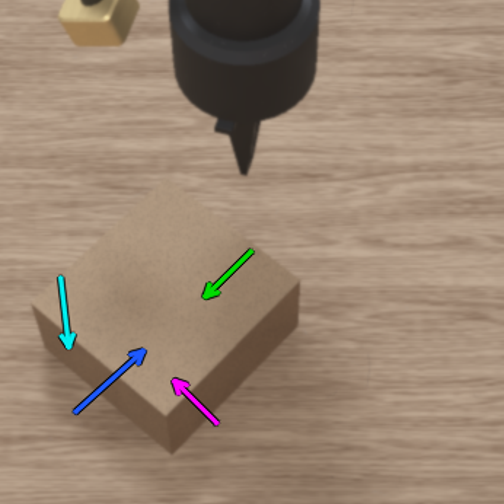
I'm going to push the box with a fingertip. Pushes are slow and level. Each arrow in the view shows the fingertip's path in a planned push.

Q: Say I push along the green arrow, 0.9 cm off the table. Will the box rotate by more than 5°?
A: No.
